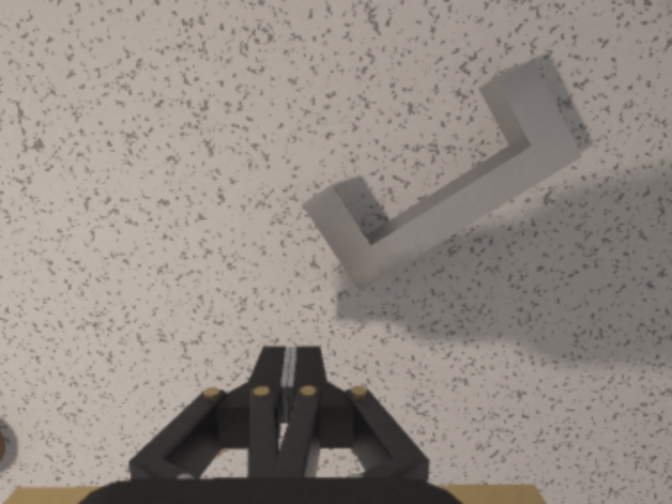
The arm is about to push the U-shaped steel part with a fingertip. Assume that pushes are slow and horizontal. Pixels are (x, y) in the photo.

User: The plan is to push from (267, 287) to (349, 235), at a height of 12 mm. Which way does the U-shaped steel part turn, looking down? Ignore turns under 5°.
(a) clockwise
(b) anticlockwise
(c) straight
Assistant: c
